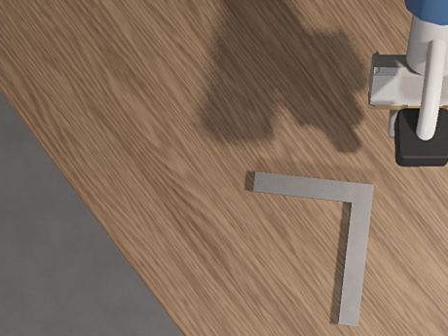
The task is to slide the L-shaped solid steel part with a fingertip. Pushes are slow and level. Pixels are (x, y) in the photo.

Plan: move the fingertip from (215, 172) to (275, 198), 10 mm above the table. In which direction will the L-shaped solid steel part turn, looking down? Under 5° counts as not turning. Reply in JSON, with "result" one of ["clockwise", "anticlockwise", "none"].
{"result": "none"}
